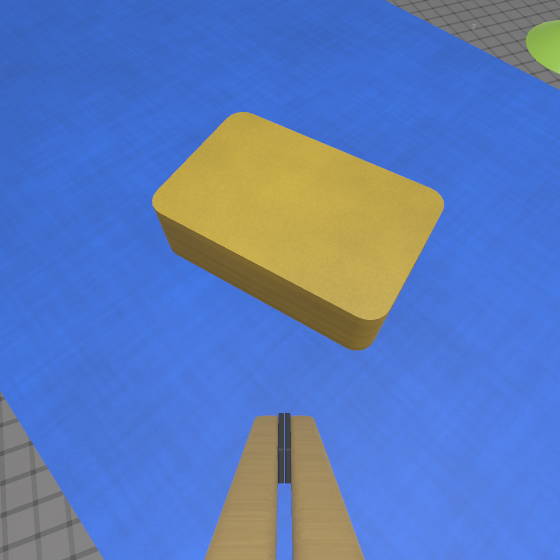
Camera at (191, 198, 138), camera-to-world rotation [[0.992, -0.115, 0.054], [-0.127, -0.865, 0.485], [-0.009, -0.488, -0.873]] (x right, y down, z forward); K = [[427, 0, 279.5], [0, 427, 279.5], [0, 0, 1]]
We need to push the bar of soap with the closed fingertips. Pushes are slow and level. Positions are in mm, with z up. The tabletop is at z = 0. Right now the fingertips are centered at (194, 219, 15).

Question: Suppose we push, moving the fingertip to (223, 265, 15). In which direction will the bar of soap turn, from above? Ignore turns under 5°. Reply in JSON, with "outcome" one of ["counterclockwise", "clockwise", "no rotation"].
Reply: {"outcome": "counterclockwise"}

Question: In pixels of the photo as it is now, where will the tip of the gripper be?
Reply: (354, 273)

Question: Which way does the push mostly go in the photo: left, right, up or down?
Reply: up
